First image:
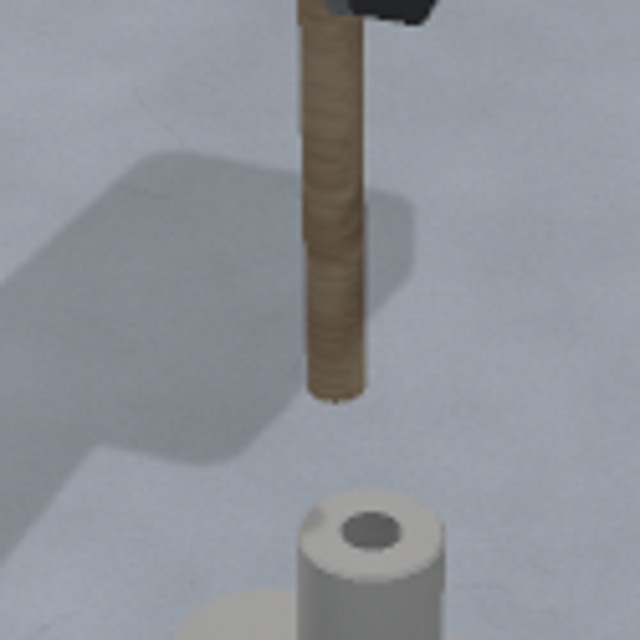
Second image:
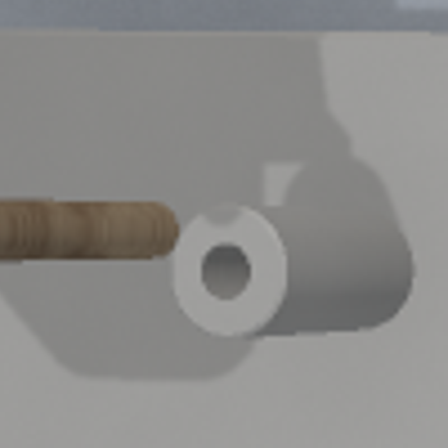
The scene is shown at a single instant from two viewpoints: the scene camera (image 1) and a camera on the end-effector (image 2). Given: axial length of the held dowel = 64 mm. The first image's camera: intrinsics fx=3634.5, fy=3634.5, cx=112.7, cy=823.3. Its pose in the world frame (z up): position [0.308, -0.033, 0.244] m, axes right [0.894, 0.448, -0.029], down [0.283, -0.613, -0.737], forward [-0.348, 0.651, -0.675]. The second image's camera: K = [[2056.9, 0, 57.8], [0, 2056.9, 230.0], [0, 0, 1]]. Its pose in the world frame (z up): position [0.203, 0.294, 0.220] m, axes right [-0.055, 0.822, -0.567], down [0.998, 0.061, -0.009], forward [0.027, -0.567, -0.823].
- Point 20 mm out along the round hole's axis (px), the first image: [376, 339]
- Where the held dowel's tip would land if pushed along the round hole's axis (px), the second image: [234, 231]
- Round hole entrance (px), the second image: [225, 271]
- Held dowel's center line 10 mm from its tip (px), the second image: [85, 230]
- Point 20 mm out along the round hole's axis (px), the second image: [110, 273]
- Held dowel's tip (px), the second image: [156, 230]
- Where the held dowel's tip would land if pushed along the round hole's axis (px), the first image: [334, 515]
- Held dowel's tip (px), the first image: [336, 383]
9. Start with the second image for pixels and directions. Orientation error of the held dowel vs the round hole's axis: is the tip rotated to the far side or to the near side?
Near side
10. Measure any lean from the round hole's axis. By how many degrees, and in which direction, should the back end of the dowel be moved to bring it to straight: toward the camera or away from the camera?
5°, toward the camera
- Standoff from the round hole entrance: 14.0 mm
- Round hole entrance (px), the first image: [371, 531]
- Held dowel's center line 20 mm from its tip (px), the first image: [333, 193]
